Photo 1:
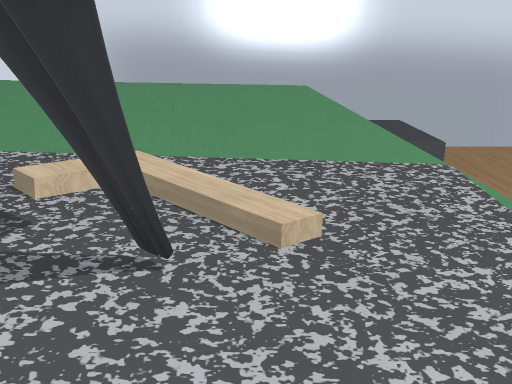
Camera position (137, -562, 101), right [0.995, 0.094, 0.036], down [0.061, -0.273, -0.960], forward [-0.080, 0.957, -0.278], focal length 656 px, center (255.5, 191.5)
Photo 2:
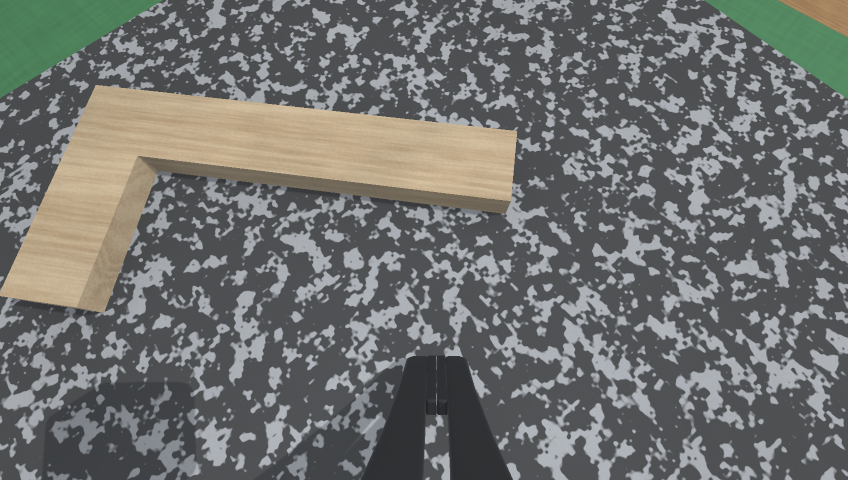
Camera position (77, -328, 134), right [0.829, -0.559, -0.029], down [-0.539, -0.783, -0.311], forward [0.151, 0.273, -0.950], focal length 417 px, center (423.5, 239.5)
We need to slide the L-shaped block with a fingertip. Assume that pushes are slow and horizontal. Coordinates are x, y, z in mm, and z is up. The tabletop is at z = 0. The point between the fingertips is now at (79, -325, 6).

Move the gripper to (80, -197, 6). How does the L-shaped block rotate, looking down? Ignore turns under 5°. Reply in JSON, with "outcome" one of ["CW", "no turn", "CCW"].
{"outcome": "CCW"}

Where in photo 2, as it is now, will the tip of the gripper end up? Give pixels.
(249, 70)

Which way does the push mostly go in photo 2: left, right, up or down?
up

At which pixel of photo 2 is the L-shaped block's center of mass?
(243, 167)

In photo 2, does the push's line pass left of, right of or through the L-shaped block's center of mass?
Right of it
